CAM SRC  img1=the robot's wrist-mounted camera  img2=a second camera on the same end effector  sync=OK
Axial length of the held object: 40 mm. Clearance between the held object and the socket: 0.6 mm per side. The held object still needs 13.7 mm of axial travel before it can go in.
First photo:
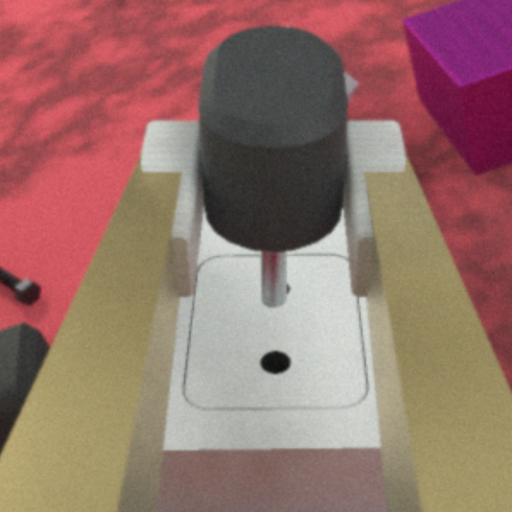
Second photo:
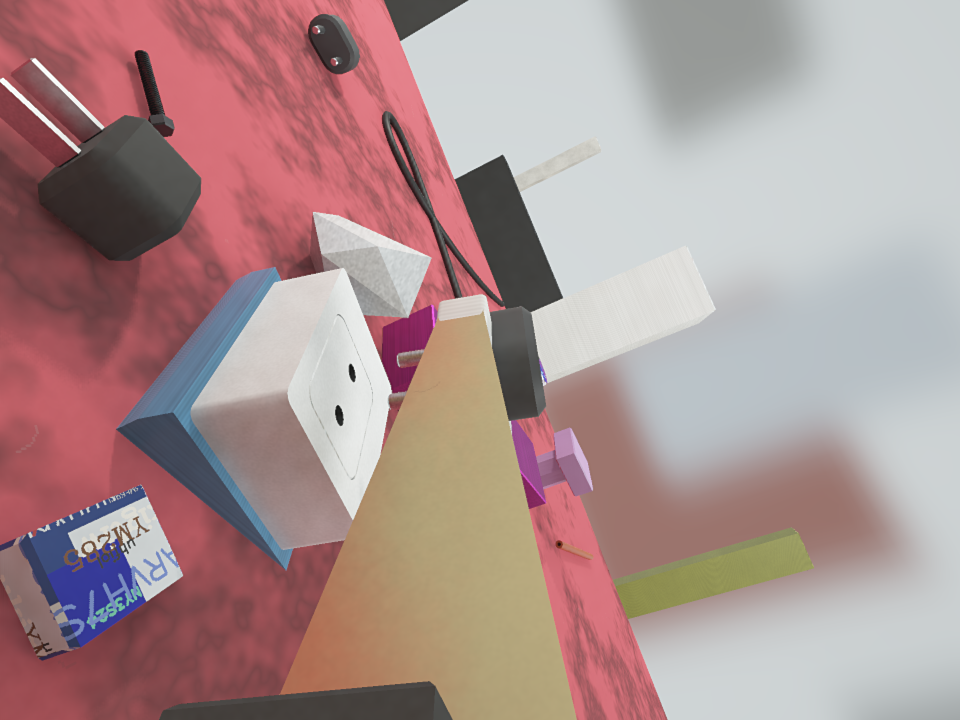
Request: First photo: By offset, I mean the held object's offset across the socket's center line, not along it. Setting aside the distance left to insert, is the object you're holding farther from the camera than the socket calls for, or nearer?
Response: Farther

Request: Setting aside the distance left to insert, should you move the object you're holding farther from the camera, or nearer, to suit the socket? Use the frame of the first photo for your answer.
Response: Nearer

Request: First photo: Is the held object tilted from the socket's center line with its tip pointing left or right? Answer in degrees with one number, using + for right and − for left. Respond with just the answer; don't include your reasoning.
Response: -1
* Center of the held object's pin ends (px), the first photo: (274, 263)
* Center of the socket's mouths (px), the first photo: (275, 324)
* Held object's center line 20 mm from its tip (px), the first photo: (273, 174)
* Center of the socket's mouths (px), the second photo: (346, 393)
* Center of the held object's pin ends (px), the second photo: (394, 380)
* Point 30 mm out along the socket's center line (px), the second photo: (451, 373)
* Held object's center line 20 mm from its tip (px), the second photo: (465, 369)
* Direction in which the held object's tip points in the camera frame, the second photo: [-0.98, 0.15, 0.11]
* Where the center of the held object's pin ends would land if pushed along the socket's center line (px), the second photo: (347, 389)
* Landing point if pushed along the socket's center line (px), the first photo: (275, 317)
